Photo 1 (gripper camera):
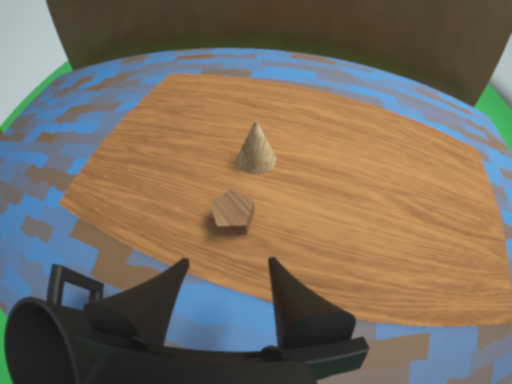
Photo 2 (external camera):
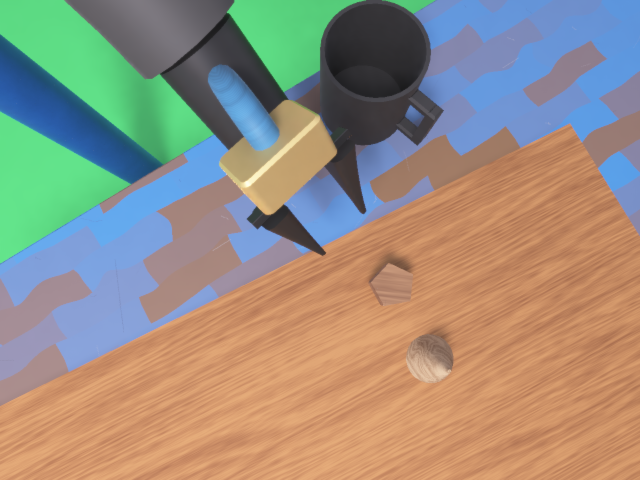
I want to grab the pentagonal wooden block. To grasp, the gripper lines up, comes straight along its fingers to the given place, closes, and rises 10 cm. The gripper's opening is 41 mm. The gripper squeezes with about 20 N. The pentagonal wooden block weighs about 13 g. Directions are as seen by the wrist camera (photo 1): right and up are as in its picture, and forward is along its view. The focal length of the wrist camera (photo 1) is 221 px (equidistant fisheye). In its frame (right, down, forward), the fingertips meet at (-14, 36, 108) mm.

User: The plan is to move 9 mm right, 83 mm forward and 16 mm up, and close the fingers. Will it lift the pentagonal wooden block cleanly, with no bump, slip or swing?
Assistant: No.

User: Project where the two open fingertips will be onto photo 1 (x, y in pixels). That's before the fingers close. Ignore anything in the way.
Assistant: (226, 215) and (273, 213)

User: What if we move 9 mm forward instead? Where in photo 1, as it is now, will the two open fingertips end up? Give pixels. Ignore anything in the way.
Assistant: (193, 257) and (267, 256)

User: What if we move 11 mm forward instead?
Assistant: (194, 256) and (267, 255)

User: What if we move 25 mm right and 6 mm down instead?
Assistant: (236, 275) and (314, 271)

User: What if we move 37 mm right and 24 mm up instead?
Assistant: (260, 218) and (339, 214)
